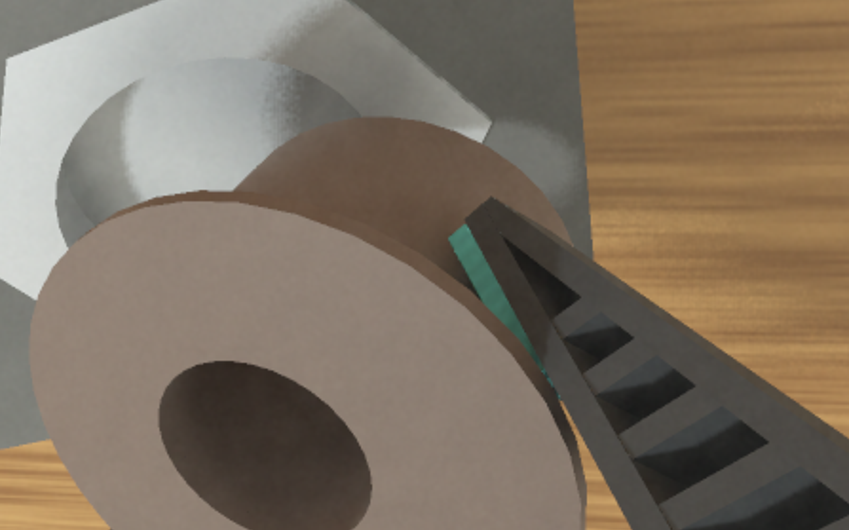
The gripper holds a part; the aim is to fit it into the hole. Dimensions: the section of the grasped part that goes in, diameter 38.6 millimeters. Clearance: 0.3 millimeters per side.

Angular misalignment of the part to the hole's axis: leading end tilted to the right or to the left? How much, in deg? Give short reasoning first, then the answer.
Leading end at [386, 276]
30 mm back along its center line: [274, 431]
If it were straight, that would be at [442, 487]
The difference has a component of 156.6 px to the left
At about 11.38 px/mm, that's 156.6 / 11.38 = 13.8 mm
Its tail end leans asin(13.8 / 30) = 27° that way, so its leading end points to the right
=> 27° right
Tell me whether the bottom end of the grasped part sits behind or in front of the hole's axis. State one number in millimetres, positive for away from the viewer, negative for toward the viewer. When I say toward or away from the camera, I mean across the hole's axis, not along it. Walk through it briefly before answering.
Leading end at [386, 276], hole at [213, 204]
Gap along the axis ≈ 11.0 mm
Pushed straight in, it lands at [370, 218]
Its miss has a component of 44.3 px away from the viewer
Scale that way ≈ 6.5 px/mm
Offset = 44.3 / 6.5 = 6.8 mm
=> +6.8
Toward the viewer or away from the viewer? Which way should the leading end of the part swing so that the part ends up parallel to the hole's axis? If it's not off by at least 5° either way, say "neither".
toward
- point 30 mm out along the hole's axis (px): [226, 378]
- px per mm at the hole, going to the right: 8.3
